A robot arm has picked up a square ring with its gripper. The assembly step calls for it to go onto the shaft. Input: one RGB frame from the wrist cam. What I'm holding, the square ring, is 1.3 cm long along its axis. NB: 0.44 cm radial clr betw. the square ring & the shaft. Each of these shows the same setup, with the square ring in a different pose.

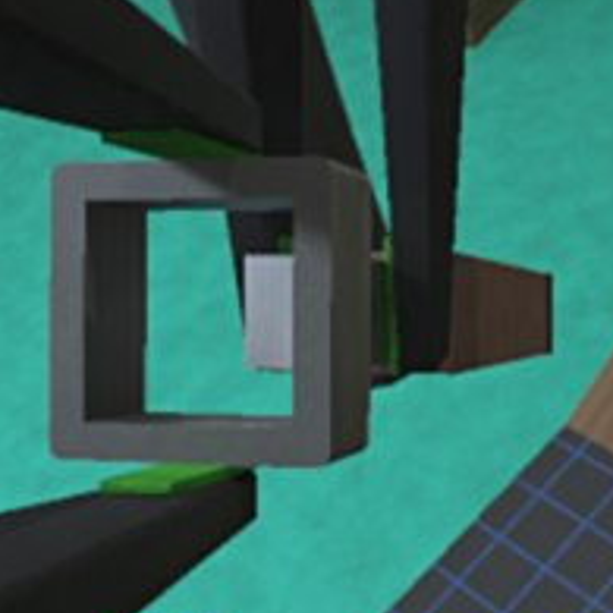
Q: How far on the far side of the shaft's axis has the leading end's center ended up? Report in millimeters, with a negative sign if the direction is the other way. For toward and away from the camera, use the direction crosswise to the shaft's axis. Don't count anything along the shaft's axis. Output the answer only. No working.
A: 0
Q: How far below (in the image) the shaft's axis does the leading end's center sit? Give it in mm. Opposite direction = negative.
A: 0
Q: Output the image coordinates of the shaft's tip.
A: (298, 312)
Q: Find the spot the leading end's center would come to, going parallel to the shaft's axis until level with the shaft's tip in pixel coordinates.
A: (298, 312)
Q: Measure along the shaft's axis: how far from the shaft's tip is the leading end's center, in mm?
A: 18 mm

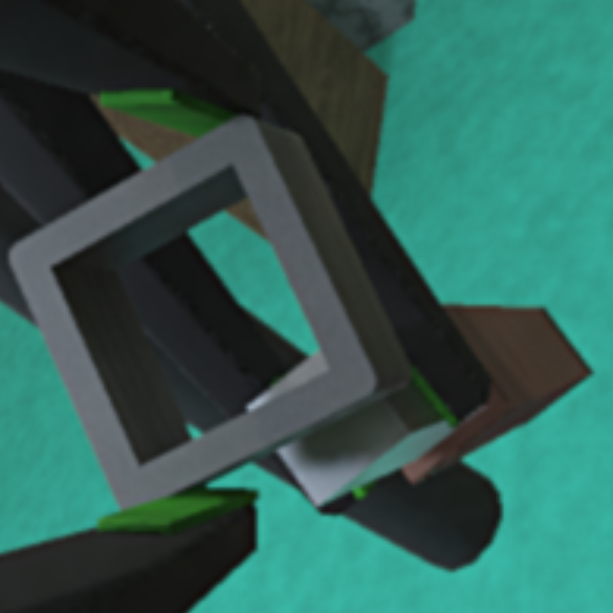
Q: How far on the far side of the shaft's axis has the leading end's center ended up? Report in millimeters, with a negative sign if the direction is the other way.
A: 6
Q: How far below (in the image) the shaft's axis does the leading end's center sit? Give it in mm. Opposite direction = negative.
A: -14
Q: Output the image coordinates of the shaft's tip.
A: (327, 420)
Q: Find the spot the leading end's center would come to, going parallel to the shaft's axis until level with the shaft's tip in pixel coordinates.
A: (267, 315)
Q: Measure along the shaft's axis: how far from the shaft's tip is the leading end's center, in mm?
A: 8 mm

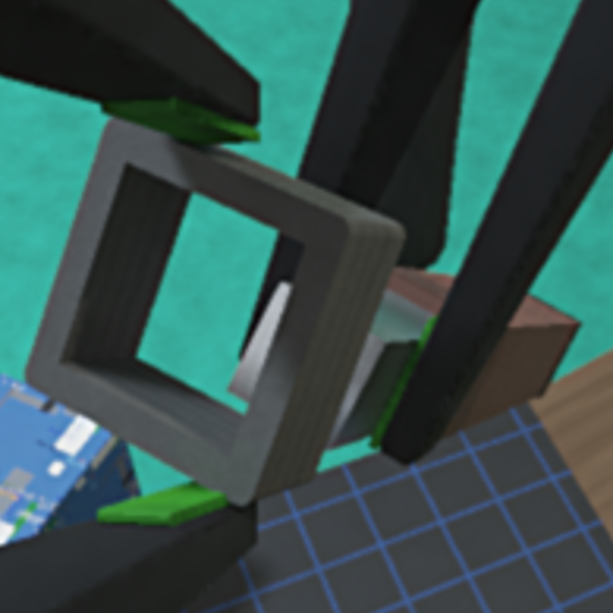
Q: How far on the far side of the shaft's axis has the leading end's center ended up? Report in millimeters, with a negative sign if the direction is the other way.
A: 5
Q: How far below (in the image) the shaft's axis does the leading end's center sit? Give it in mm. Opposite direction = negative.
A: -8
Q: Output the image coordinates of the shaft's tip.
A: (304, 366)
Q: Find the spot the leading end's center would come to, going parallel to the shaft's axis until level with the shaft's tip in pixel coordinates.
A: (265, 305)
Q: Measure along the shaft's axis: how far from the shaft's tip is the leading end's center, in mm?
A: 5 mm

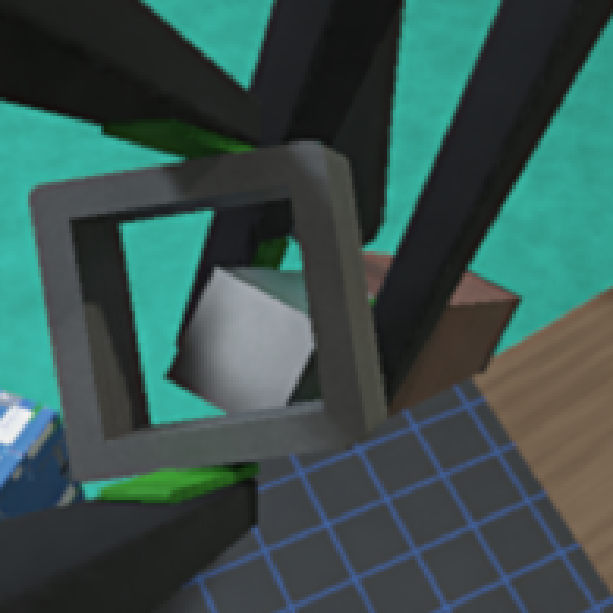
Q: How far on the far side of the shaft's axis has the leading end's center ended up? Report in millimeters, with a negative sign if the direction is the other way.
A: -1
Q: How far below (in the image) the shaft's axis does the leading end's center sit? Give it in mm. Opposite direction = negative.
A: -5
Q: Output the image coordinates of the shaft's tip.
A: (242, 352)
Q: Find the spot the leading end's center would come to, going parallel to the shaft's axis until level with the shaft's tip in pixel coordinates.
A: (244, 309)
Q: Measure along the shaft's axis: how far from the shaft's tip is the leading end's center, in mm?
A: 3 mm

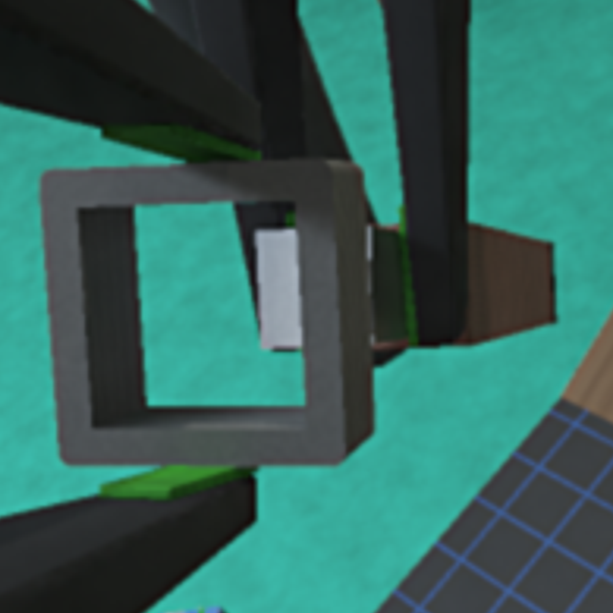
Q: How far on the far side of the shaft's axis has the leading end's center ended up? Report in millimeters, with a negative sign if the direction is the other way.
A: 5
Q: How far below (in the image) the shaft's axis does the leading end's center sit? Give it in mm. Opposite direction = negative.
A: 2
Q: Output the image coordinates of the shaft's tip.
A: (314, 287)
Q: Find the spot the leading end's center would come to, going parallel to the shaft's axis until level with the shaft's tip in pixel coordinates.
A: (279, 302)
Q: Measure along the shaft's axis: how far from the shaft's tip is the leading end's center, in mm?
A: 13 mm

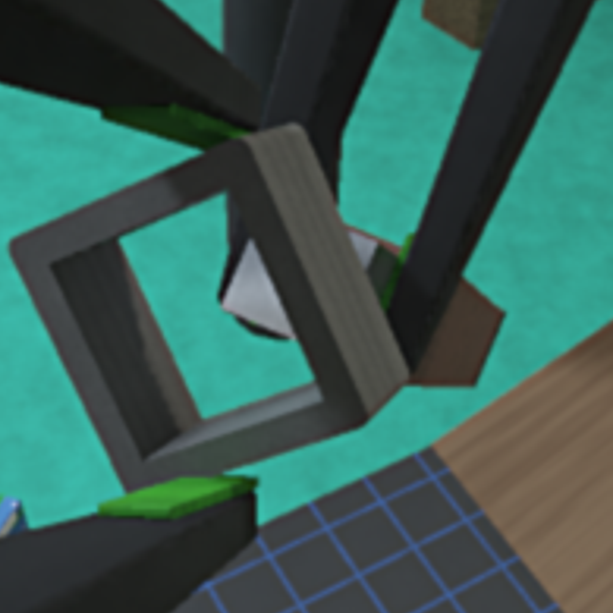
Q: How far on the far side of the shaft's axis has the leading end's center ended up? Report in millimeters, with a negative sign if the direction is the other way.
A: 3
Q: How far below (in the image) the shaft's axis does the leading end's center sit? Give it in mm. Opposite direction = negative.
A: 5
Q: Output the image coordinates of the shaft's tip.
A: (298, 275)
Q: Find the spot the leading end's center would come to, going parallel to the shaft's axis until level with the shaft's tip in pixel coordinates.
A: (263, 304)
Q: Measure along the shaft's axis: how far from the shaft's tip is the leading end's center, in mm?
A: 8 mm

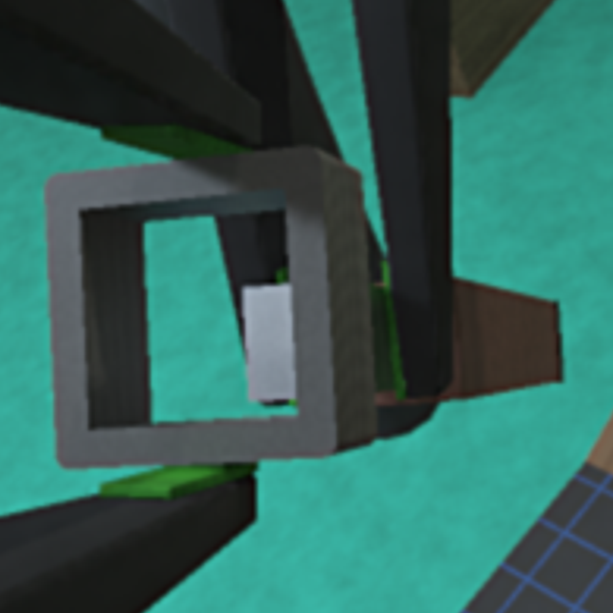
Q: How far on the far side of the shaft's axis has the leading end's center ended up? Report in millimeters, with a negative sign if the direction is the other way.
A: 0
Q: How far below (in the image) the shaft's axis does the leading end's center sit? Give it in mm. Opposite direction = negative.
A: -3
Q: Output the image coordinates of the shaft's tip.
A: (298, 341)
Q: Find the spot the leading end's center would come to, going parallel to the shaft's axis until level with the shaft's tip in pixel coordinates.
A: (297, 318)
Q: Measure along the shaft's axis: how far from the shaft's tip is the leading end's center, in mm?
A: 17 mm

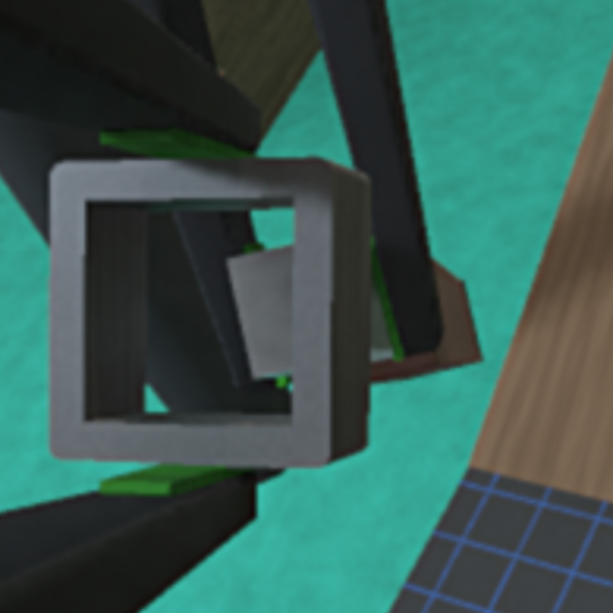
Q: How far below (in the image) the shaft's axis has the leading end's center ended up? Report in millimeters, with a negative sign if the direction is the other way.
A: 1
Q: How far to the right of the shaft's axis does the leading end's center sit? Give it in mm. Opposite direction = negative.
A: -5
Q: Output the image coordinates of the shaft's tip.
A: (299, 304)
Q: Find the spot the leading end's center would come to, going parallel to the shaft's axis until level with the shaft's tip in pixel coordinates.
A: (256, 314)
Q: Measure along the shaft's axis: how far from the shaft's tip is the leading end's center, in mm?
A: Hard to tell from nearly end-on: probably 0 to 12 mm. A side view would settle it.
